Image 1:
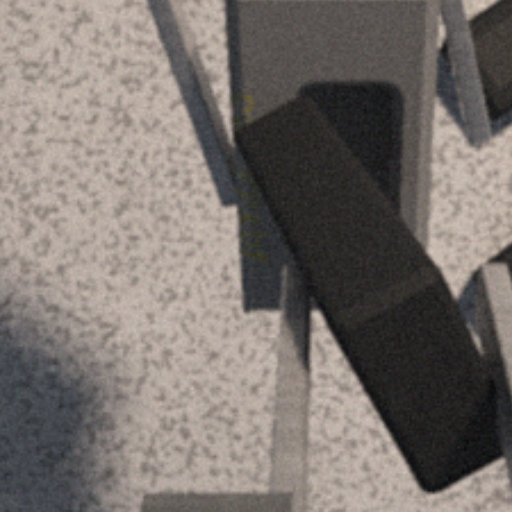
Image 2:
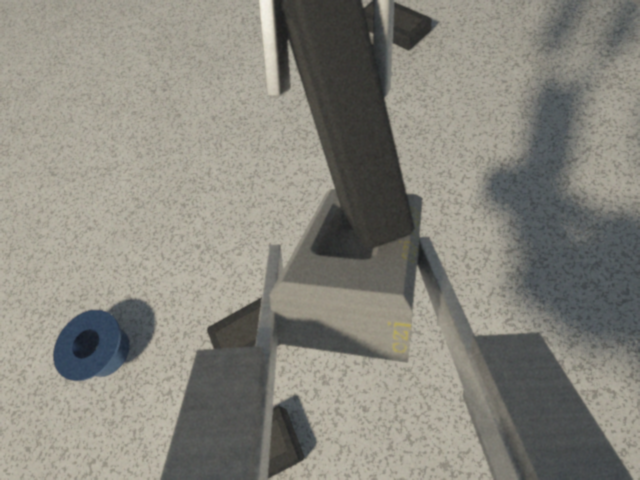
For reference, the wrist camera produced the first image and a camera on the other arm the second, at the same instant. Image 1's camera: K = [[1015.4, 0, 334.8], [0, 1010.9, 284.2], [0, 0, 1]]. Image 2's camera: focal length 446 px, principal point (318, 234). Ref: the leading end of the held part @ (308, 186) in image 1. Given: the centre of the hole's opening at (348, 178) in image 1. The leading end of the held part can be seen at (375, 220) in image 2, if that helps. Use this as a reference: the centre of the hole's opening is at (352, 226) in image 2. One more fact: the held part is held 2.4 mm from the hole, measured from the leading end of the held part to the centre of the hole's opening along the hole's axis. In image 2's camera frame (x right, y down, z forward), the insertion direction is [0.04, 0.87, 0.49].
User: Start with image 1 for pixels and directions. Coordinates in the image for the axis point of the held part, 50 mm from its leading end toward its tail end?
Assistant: (404, 344)
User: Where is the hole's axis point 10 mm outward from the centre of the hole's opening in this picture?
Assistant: (349, 206)
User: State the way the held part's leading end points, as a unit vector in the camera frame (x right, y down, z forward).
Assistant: [-0.26, -0.48, 0.84]
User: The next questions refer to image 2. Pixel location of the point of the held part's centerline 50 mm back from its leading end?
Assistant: (324, 37)
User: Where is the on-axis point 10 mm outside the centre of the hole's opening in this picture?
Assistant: (352, 194)
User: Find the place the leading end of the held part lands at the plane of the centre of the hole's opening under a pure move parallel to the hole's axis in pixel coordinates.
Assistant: (375, 227)
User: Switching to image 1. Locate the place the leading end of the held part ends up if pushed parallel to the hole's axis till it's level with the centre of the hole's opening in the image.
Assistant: (308, 180)
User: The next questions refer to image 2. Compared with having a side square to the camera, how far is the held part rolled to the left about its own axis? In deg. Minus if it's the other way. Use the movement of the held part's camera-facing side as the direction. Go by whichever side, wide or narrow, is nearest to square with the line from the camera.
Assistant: -10
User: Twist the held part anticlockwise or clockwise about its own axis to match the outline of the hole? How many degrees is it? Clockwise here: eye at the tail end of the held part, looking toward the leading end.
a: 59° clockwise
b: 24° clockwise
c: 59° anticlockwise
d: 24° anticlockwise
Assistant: b
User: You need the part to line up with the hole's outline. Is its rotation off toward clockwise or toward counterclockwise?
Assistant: It's off toward counterclockwise.
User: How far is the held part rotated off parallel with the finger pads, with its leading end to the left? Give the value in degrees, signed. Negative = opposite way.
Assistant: -15
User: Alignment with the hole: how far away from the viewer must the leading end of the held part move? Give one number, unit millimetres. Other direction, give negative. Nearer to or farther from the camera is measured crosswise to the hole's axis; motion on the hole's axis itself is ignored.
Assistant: +1
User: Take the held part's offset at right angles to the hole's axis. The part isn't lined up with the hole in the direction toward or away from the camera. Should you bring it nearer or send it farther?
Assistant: Farther
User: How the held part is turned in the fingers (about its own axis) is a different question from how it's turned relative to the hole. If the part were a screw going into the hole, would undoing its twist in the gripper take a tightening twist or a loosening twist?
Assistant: It would take a tightening twist of 25 degrees.
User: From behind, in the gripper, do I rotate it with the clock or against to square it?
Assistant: with
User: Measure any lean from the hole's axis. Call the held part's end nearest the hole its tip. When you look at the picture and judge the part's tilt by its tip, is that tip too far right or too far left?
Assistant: The tip is too far right.
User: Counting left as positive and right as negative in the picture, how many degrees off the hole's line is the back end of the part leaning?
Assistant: 15°
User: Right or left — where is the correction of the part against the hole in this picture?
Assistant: Left
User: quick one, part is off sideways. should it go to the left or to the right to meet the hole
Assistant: to the left
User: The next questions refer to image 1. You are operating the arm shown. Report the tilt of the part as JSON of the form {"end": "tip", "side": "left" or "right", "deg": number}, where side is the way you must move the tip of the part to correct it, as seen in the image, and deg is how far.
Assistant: {"end": "tip", "side": "right", "deg": 15}
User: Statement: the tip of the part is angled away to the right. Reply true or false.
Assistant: false
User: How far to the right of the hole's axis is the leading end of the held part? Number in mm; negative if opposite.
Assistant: -7
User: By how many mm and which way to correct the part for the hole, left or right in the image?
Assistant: 7 mm right
